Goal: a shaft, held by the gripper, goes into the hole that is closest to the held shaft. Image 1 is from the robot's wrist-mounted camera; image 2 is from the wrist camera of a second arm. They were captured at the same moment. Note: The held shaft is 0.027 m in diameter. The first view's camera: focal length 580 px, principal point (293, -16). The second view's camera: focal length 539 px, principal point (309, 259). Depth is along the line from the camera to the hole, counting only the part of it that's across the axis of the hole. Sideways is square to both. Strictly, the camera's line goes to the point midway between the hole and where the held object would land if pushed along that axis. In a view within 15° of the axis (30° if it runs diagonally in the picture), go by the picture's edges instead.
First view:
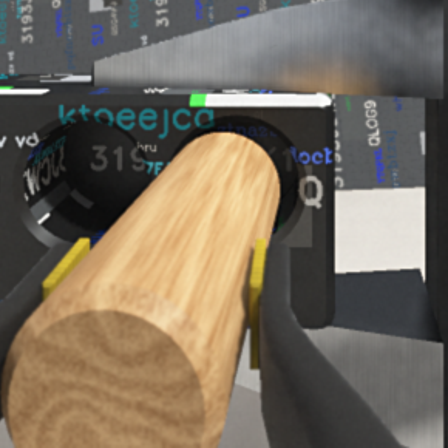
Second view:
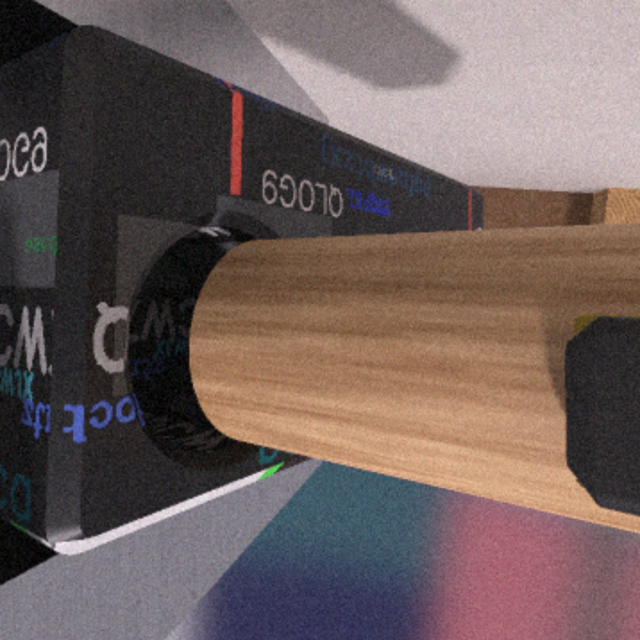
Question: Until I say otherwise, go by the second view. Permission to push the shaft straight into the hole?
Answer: No. Swing the shaft's back end 3° toward the camera, pivoting on its tip. Move the shaft 2.7 mm toward the camera. Then slide it straight in.
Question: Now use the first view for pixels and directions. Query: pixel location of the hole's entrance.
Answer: (236, 186)
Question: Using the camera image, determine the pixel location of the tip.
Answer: (224, 186)
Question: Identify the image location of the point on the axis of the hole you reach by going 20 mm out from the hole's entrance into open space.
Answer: (225, 219)
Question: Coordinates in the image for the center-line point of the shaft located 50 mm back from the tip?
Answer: (165, 298)
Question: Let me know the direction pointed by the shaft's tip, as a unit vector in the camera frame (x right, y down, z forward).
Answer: [0.06, 0.00, 1.00]
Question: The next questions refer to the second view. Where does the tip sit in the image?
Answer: (251, 337)
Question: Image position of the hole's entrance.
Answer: (234, 337)
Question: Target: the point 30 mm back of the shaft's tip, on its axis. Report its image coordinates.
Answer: (465, 356)
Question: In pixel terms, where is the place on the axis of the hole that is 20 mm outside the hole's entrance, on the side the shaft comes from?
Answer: (360, 349)
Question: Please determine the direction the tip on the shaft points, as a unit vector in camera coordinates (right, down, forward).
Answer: [-0.83, 0.01, 0.56]
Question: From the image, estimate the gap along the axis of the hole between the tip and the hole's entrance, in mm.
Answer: 0.7 mm
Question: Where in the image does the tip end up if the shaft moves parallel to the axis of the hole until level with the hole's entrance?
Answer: (248, 337)
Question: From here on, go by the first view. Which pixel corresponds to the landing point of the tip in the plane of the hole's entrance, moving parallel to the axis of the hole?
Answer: (225, 185)
